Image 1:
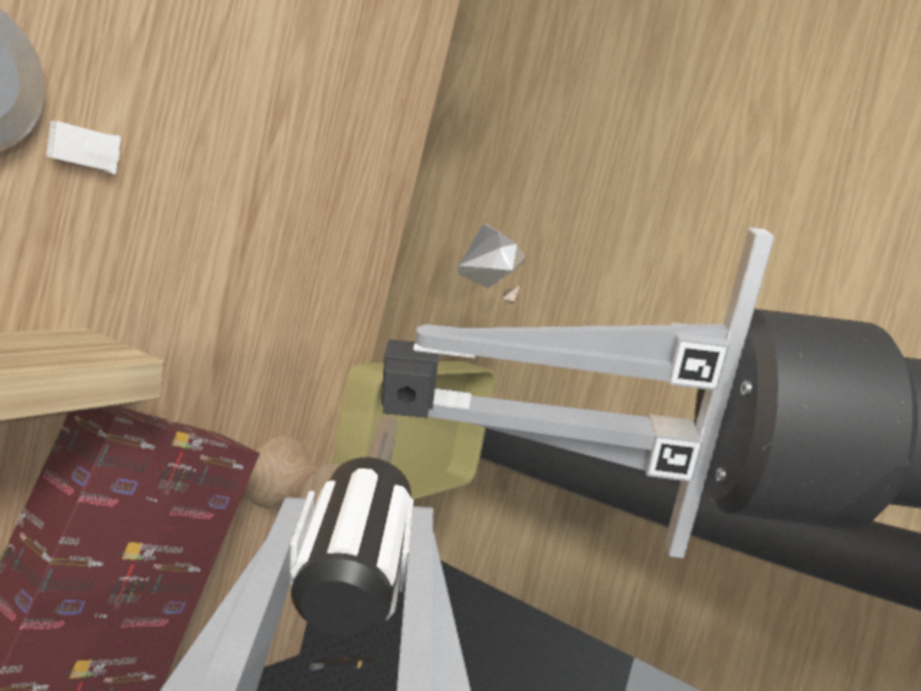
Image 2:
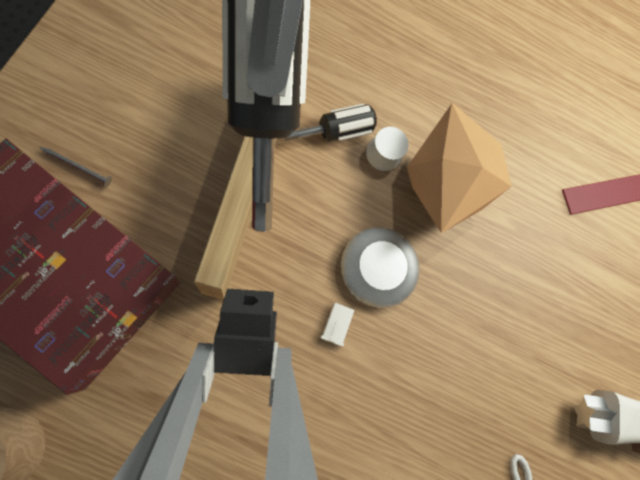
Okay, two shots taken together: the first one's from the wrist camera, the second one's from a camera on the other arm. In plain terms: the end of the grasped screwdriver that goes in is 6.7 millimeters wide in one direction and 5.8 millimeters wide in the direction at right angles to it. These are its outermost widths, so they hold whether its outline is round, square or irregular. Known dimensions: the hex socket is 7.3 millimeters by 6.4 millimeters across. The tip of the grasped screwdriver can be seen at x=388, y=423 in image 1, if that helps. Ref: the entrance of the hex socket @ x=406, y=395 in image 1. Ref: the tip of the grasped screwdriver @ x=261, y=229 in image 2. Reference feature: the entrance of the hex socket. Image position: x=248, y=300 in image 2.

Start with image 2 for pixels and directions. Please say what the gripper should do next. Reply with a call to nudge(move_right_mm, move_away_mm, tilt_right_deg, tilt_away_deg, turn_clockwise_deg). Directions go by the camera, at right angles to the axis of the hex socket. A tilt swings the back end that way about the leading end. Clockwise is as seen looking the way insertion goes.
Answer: nudge(-3.3, -3.2, 2, -1, -5)
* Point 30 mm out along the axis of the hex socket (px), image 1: x=397, y=441
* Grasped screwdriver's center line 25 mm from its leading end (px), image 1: x=375, y=471
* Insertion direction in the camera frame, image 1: [0.02, -0.40, 0.92]
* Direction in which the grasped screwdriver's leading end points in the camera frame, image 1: [0.05, -0.43, 0.90]
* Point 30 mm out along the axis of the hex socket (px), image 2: x=252, y=218
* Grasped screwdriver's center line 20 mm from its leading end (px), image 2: x=262, y=169
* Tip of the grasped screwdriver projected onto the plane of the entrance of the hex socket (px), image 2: x=258, y=296
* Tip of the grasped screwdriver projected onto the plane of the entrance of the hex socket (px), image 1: x=397, y=386
